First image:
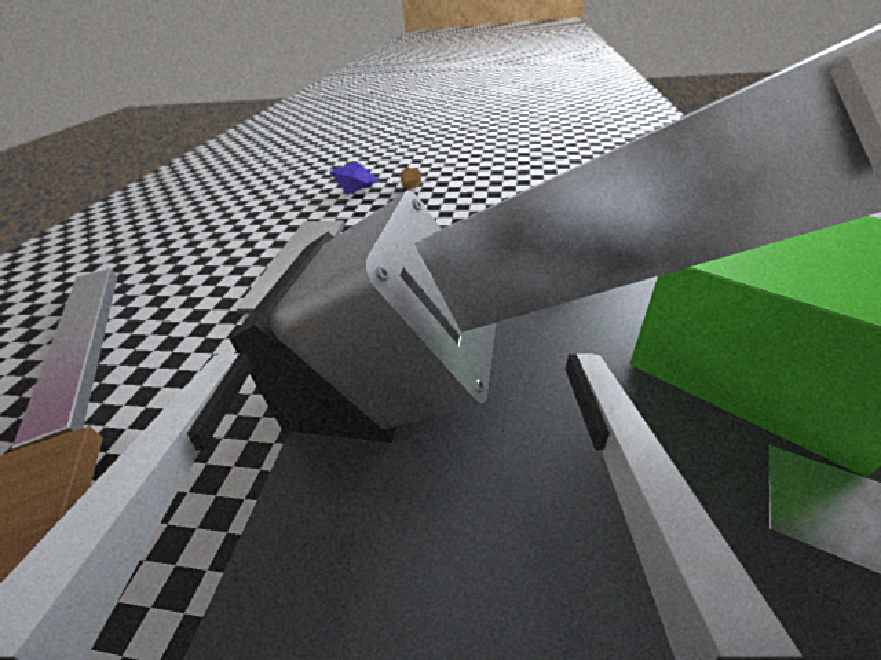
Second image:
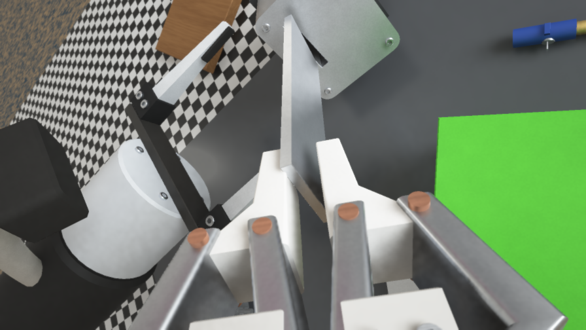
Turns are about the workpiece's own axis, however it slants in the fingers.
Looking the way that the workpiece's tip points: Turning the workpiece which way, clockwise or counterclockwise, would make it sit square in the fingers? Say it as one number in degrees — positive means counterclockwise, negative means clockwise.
-16
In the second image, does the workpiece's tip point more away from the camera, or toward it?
Away
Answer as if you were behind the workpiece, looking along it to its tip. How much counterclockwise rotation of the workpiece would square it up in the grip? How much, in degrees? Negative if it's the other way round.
-16
